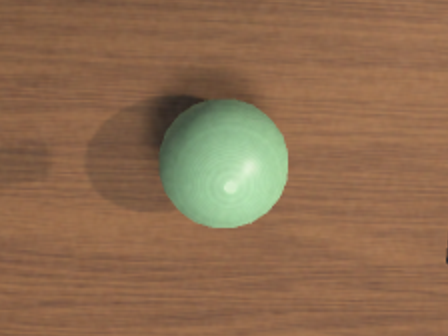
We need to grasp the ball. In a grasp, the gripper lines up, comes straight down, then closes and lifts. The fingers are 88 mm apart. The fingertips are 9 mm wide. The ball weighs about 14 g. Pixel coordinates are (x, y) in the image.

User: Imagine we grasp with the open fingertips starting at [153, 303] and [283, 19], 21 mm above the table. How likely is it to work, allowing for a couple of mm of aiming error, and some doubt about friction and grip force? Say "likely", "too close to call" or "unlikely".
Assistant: too close to call
